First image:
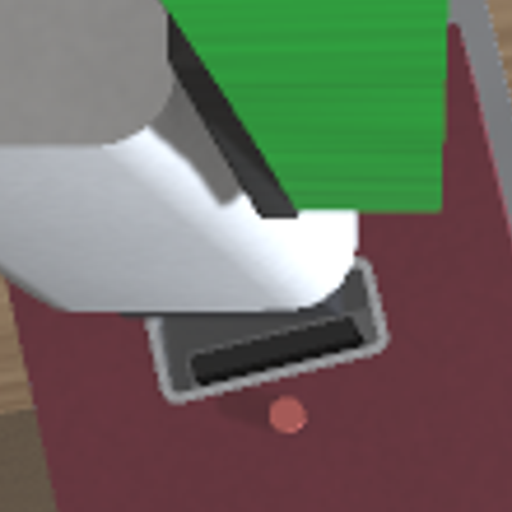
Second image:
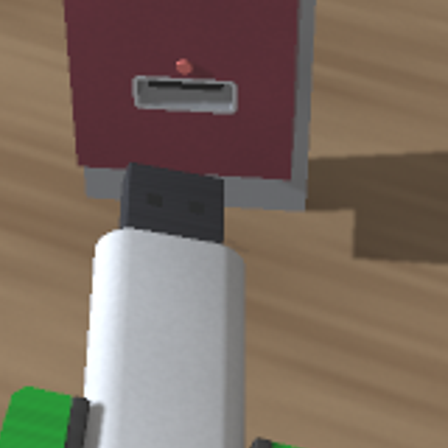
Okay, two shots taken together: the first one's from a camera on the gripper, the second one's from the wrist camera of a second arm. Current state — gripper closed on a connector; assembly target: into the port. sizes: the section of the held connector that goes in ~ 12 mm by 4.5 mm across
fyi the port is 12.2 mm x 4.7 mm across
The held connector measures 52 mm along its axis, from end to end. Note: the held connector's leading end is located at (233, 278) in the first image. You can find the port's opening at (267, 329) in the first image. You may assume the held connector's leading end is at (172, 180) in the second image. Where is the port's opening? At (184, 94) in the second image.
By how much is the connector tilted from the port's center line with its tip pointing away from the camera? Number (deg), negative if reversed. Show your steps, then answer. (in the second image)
Tip at (172, 180)
30 mm back along its center line: (165, 379)
If it were straight, that would be at (144, 379)
The difference has a component of 1.8 px closer to the camera
At about 5.26 px/mm, that's 1.8 / 5.26 = 0.3 mm
Its rear end leans asin(0.3 / 30) = 1° that way, so its tip points farther from the camera
Final answer: 1
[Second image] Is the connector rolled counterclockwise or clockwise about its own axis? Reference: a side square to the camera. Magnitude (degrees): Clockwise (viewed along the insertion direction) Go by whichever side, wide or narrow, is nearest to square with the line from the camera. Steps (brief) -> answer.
Across its tip, its midline runs from (125, 172) to (220, 189)
Square to the camera, that would run from (124, 179) to (221, 182)
So it's rolled about 12° clockwise
Final answer: Clockwise, 12°
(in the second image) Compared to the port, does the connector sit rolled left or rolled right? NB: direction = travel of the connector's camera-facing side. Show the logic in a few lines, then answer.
Across its tip, its midline runs from (125, 172) to (220, 189)
Matched to the port, that would run from (124, 180) to (221, 181)
So it's rolled about 15° right
Final answer: Right
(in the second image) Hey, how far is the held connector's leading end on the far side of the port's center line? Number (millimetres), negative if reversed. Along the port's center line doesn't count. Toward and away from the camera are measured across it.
0.1
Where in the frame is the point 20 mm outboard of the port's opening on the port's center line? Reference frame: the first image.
(221, 260)
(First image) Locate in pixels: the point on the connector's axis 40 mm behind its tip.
(51, 121)
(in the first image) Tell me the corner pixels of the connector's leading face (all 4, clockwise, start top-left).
(125, 238), (344, 235), (342, 318), (122, 320)
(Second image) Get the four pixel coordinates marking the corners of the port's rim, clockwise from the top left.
(137, 78), (232, 84), (232, 110), (138, 104)
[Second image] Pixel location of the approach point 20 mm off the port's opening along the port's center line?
(168, 211)
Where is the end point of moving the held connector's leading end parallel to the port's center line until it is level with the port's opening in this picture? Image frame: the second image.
(185, 95)
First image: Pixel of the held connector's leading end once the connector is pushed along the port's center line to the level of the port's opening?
(266, 328)
